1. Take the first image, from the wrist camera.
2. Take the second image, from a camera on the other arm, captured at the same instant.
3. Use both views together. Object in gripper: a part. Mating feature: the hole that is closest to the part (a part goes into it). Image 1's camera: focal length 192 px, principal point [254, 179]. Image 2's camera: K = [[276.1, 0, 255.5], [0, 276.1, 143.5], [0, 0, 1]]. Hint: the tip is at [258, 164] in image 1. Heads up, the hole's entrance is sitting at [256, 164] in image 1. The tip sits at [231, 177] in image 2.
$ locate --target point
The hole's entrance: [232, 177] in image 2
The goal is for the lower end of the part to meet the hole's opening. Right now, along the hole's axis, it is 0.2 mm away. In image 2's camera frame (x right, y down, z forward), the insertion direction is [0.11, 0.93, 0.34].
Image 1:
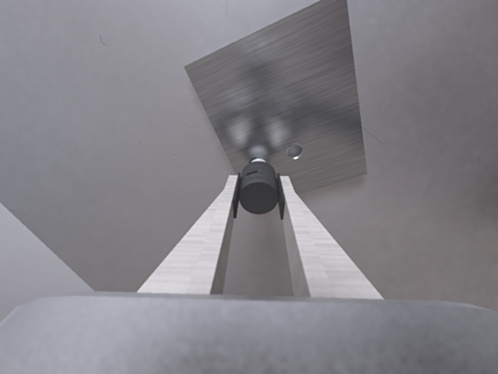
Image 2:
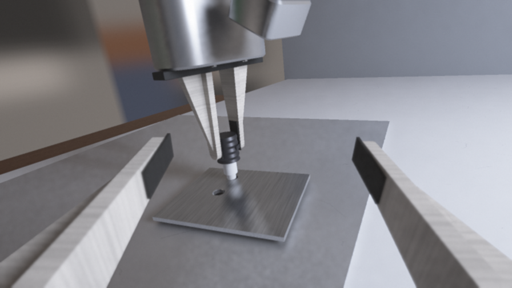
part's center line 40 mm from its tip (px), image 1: [258, 194]
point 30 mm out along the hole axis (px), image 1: [256, 185]
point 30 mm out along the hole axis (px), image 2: [228, 149]
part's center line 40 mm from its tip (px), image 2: [225, 139]
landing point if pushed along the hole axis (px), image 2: [231, 178]
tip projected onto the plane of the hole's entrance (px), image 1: [258, 163]
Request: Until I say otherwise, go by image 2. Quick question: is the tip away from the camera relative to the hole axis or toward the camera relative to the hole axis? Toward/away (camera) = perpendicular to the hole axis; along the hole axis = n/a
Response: toward
